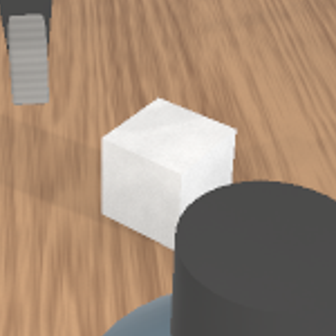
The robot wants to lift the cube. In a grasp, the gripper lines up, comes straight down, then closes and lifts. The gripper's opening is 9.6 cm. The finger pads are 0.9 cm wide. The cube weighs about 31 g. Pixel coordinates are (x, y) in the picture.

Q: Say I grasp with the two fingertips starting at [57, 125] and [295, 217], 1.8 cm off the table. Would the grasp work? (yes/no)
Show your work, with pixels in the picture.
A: Way in: clear.
The fingers overlap it by 1.5 cm from their tips.
Width at the pads: 3.3 cm
Once gripped, the pads press on it about 5° from head-on.
Weight: about 31 g
Center of mass: [167, 172], 0.1 cm horizontally from the middle of where it's gripped
The pads can hold that.
Answer: yes
